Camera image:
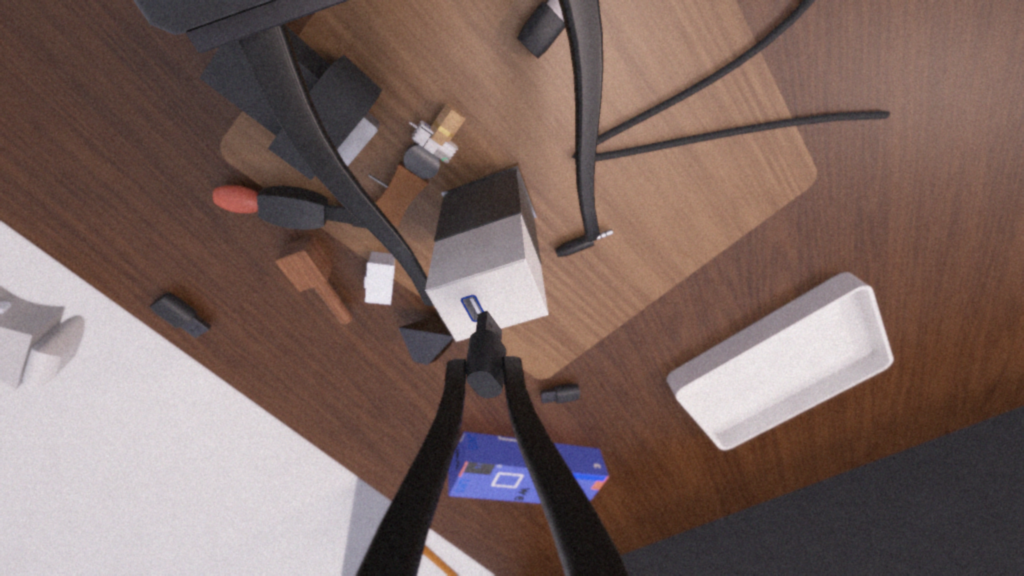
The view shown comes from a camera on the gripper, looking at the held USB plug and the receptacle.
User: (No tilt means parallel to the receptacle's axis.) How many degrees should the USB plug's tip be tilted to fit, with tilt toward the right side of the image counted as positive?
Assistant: -3°
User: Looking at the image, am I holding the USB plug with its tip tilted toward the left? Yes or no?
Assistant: No
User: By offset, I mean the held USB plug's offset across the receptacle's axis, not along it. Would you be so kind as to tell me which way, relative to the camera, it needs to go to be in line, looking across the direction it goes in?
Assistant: Away from the camera
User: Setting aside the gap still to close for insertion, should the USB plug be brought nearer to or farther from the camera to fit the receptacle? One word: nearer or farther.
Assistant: farther
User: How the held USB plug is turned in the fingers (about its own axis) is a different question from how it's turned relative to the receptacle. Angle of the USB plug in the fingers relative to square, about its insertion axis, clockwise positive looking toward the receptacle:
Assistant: -28°
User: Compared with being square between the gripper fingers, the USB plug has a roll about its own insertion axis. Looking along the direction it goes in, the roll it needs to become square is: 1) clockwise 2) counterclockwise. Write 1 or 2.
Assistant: 1
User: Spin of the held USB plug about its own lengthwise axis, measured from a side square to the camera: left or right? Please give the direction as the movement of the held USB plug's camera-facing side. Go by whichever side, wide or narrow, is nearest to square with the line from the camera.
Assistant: Left
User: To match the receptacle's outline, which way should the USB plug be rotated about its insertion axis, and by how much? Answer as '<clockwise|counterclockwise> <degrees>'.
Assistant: clockwise 8
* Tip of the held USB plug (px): (490,322)
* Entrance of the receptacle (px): (473,308)
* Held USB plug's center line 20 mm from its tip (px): (486,360)
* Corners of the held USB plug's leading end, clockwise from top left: (477,313), (487,309), (502,330), (492,333)
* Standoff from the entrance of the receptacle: 16.9 mm
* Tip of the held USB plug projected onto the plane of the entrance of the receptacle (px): (490,295)
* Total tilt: 3 deg
